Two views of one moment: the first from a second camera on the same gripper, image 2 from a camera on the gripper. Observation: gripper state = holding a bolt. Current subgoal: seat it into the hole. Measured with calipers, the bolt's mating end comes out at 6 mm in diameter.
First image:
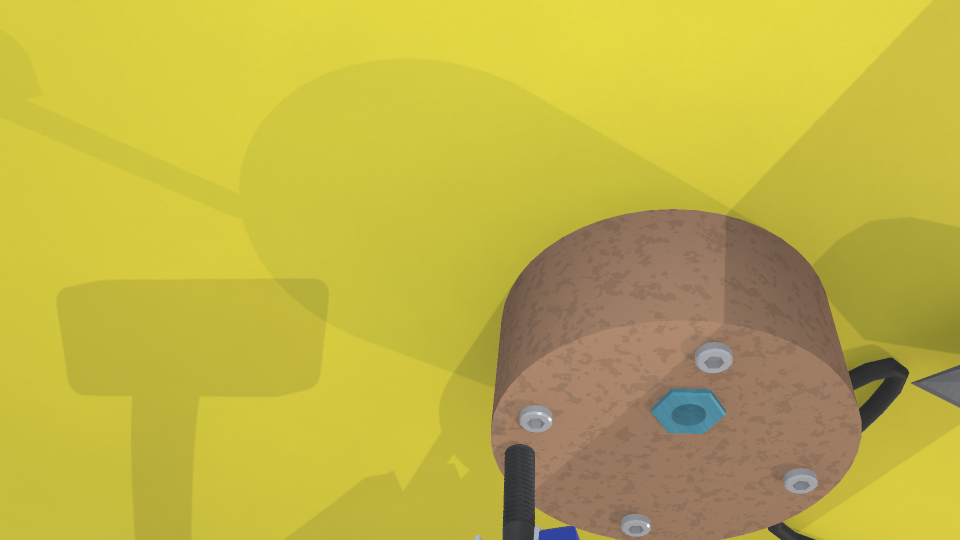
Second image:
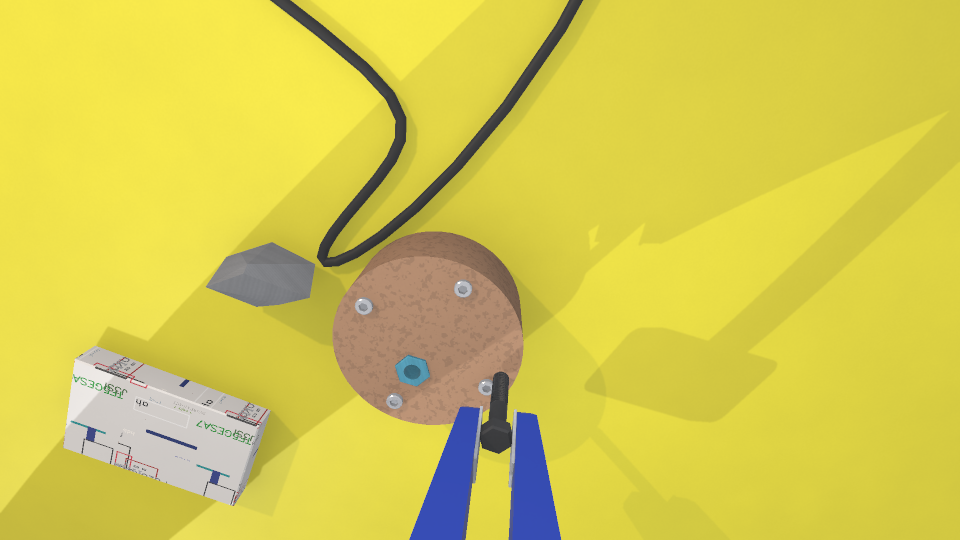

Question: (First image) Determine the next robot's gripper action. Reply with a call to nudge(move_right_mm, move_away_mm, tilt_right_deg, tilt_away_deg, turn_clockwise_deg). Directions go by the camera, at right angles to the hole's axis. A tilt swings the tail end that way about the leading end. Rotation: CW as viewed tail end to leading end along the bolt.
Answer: nudge(31.6, -9.0, -2, 1, 0)
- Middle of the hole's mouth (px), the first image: (688, 415)
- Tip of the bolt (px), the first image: (519, 452)
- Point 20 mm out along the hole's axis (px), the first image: (698, 509)
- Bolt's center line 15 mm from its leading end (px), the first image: (518, 520)
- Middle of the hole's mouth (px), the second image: (412, 372)
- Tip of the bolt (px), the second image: (501, 378)
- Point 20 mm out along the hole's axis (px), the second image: (401, 405)
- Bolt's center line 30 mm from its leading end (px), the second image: (496, 433)
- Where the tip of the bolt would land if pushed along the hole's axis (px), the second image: (501, 374)
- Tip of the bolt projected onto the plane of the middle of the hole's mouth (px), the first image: (520, 443)
